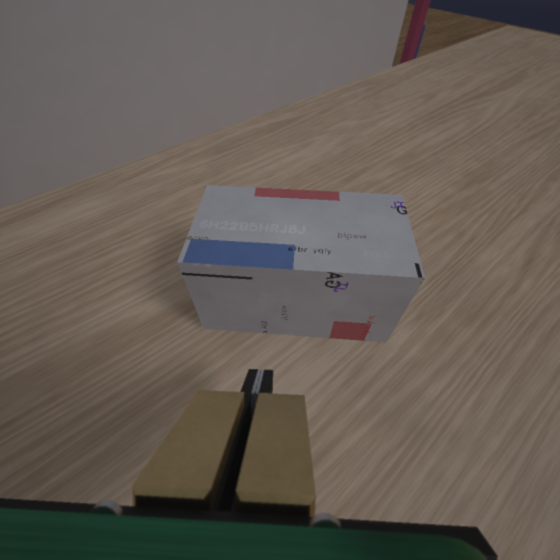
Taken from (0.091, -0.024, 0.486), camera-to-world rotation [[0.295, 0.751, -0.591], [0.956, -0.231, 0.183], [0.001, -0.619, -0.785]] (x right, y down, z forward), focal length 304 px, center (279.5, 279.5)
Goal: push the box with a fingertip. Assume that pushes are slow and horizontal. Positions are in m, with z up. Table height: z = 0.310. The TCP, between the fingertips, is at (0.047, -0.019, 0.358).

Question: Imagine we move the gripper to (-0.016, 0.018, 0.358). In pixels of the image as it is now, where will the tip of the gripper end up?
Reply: (294, 261)

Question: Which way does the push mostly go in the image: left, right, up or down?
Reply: up

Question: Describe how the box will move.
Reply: It slides along with almost no turn.
